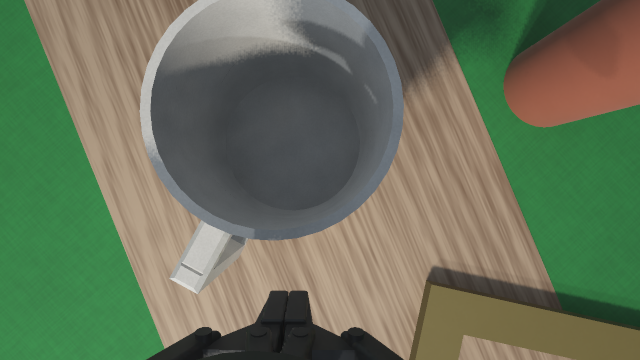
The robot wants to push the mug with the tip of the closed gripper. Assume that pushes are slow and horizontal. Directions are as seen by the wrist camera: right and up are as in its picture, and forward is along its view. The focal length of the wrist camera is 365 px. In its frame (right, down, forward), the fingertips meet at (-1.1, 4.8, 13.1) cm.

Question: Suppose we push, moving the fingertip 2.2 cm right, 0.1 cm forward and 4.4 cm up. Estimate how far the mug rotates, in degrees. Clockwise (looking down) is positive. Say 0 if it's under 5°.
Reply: -23
